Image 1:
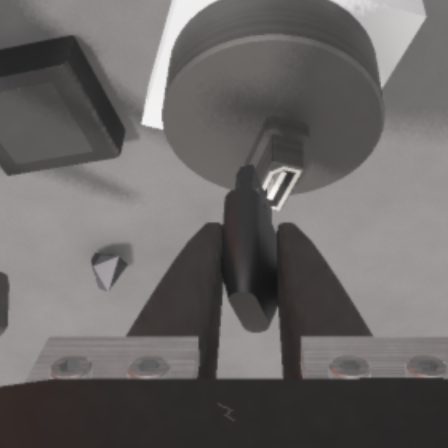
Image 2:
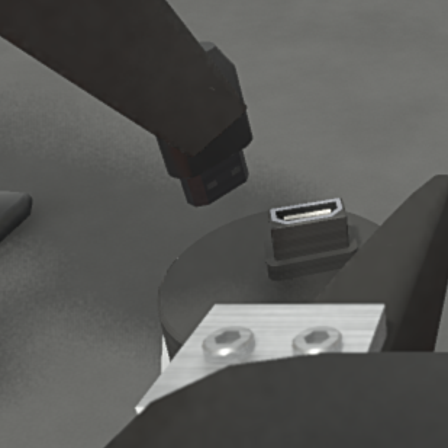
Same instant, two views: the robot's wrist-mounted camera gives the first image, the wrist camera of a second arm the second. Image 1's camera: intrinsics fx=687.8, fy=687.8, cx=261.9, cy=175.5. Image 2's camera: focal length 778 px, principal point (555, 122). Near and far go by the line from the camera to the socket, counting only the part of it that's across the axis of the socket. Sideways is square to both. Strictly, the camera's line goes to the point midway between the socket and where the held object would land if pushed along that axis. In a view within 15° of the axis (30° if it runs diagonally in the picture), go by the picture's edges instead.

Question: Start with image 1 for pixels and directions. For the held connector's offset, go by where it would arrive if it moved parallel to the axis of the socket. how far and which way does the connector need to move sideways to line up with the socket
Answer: 5.7 mm right

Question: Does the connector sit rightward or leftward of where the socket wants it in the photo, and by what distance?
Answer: Leftward, 5.7 mm

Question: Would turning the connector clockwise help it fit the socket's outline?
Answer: Yes.

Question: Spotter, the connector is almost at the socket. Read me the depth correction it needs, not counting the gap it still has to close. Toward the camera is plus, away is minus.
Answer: -20.8 mm

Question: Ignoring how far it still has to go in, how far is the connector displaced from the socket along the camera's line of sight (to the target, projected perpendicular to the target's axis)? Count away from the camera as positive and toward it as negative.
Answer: -20.8 mm

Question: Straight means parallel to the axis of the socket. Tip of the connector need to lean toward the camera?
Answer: Yes

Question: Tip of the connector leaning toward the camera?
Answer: No
